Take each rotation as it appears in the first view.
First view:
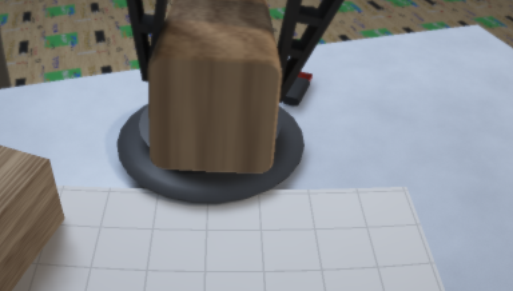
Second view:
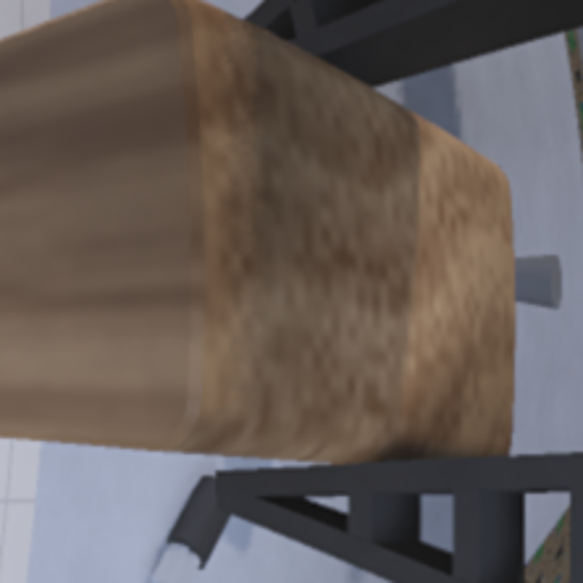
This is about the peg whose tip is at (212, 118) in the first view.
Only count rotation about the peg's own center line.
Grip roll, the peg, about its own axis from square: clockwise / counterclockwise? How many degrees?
Counterclockwise, 7 degrees
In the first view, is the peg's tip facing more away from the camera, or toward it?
Toward
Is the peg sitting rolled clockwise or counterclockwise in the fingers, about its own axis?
Counterclockwise
